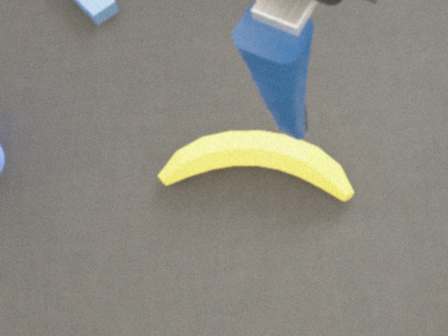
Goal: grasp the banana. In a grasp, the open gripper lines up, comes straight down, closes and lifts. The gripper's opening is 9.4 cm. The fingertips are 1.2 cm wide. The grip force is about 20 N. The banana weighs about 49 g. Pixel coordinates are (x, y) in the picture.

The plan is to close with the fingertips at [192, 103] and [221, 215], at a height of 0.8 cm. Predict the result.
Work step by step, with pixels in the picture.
Way in: clear.
The fingers overlap it by 1.5 cm from their tips.
Width at the pads: 2.5 cm
Once gripped, the pads press on it head-on.
Weight: about 49 g
Center of mass: [258, 156], 3.7 cm horizontally from the middle of where it's gripped
The pads can hold that.
Answer: It's held firmly, and lifts cleanly.
